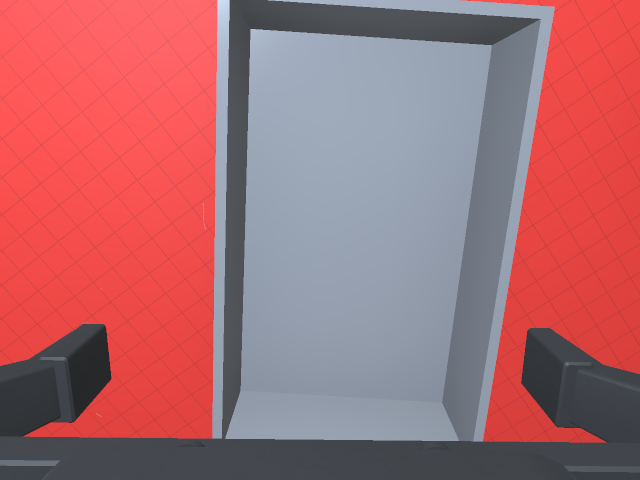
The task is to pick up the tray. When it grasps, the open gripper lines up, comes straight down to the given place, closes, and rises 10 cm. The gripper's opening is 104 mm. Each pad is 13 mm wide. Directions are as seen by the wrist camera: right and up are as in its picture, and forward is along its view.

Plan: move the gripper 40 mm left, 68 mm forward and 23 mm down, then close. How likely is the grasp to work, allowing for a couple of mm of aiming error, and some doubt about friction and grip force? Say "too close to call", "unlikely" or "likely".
too close to call

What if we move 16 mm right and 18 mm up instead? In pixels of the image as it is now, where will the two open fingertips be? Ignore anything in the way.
[171, 282] and [585, 285]

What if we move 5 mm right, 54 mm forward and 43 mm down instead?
[189, 432] and [470, 435]

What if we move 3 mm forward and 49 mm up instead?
[114, 159] and [518, 162]

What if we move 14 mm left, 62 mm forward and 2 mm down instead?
[148, 316] and [415, 318]

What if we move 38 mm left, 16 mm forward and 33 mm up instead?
[4, 225] and [365, 228]

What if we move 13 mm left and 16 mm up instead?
[59, 290] and [472, 294]

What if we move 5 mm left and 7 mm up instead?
[90, 324] and [504, 328]
